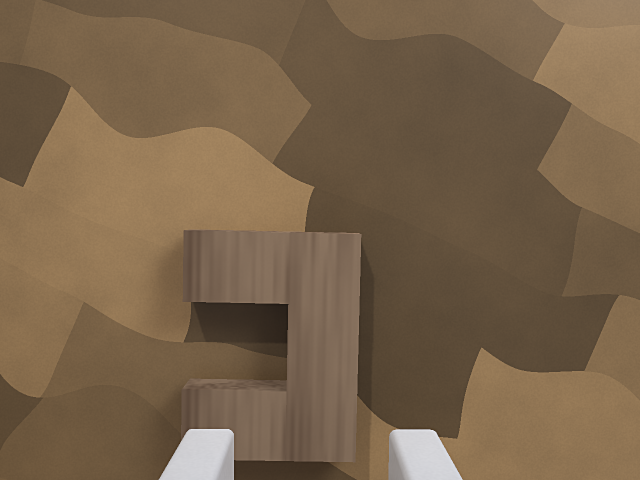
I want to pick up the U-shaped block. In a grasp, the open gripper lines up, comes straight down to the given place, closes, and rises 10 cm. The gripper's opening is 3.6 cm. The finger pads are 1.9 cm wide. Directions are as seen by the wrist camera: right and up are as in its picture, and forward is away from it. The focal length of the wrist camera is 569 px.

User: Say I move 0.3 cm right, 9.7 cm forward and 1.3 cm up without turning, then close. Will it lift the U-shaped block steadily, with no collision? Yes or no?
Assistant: Yes

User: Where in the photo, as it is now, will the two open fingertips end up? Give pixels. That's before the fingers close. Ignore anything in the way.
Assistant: (278, 340) and (366, 341)
